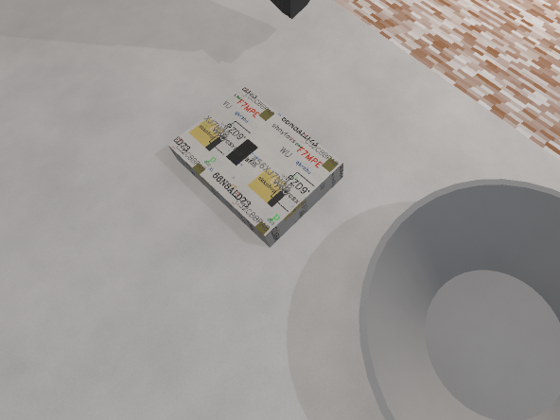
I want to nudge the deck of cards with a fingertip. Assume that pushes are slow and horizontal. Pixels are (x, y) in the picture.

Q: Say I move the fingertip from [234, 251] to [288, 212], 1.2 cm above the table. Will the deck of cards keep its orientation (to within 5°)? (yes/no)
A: no
